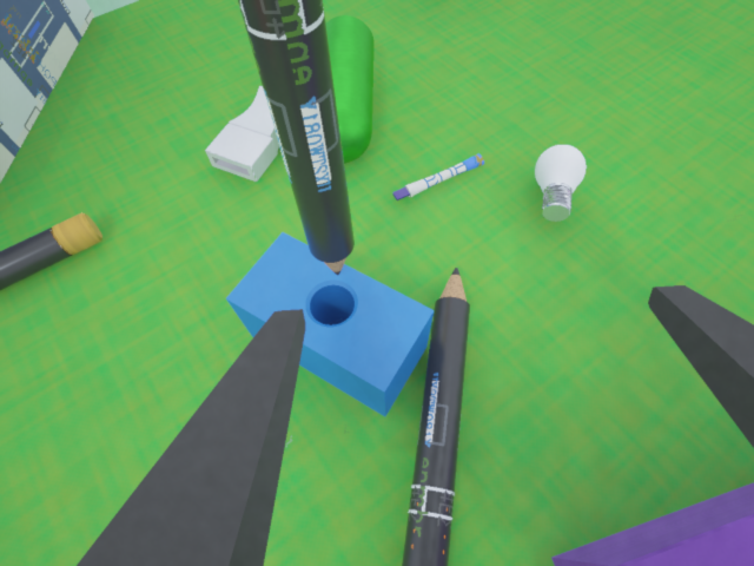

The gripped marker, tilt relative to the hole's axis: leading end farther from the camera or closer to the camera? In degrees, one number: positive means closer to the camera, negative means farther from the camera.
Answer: +1
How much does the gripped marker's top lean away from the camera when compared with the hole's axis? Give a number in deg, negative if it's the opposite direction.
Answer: +1
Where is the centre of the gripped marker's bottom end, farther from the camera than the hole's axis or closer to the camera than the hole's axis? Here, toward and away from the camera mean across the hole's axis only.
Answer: farther
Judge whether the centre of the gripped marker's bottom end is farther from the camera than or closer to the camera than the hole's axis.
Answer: farther
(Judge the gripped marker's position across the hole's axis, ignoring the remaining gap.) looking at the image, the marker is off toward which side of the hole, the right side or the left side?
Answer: the right side
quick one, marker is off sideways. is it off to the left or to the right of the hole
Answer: to the right
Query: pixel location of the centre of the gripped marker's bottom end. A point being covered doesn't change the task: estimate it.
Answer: (337, 273)
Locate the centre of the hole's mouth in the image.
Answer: (331, 302)
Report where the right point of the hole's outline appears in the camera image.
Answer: (353, 298)
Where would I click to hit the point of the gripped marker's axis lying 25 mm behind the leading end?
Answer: (328, 227)
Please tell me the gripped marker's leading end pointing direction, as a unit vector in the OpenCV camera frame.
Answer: [0.03, 0.49, 0.87]
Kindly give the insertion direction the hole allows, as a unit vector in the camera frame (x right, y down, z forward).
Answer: [0.02, 0.47, 0.88]
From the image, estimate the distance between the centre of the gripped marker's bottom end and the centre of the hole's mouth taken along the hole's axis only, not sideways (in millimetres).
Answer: 3.2
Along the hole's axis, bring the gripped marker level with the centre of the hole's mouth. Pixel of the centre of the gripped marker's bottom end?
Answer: (338, 278)
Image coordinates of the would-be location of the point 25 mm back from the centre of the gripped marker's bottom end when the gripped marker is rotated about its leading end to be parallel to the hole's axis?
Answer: (329, 229)
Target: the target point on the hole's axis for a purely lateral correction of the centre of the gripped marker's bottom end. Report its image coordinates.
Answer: (330, 298)
